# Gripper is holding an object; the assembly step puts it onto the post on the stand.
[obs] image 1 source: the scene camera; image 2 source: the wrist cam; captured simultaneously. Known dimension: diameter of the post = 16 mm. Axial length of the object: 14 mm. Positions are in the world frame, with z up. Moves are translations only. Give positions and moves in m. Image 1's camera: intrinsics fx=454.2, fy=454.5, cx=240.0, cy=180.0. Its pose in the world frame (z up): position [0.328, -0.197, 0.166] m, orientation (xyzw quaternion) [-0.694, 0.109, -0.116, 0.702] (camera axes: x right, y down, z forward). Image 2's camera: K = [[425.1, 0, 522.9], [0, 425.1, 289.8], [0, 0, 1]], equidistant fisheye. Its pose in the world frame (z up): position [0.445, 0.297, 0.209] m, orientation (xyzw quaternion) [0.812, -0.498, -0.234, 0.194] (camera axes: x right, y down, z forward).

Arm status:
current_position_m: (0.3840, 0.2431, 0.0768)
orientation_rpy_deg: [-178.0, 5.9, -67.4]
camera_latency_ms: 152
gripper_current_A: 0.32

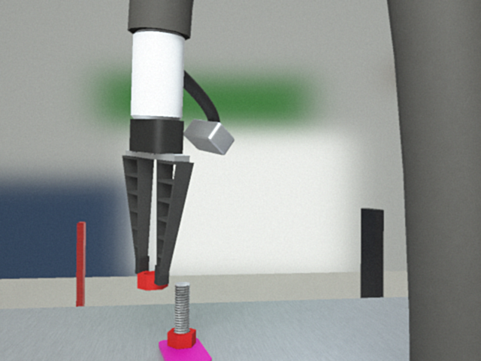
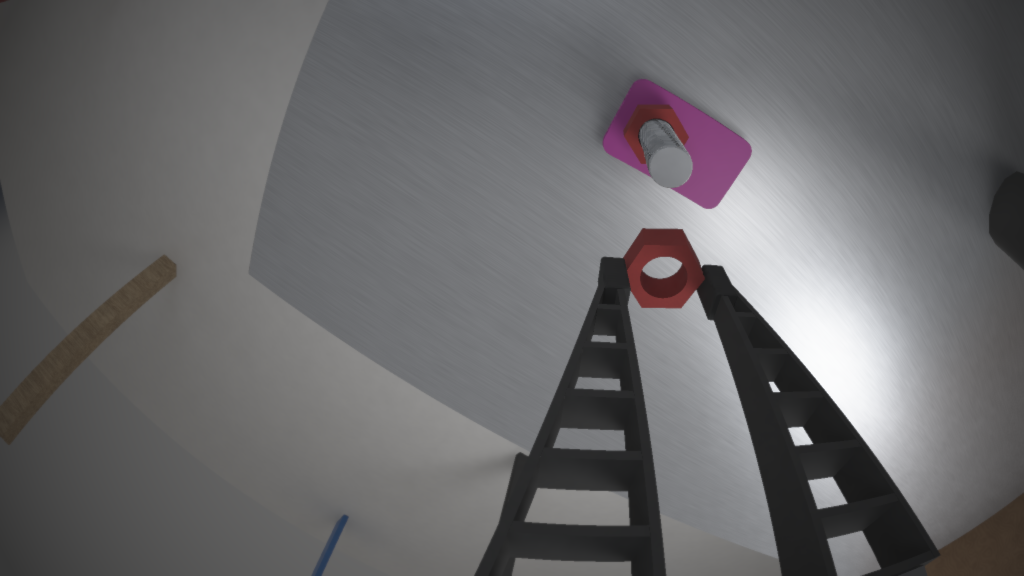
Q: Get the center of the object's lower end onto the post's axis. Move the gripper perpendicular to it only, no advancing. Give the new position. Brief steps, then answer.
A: Now at (0.3840, 0.2431, 0.0768)
Move by (0.0318, 0.0155, 0.0000)
x: 0.3840 + 0.0318 = 0.4158
y: 0.2431 + 0.0155 = 0.2586
z: 0.0768 + 0.0000 = 0.0768
=> (0.4158, 0.2586, 0.0768)
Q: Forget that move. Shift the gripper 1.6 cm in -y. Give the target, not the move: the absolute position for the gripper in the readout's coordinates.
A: (0.3840, 0.2271, 0.0768)
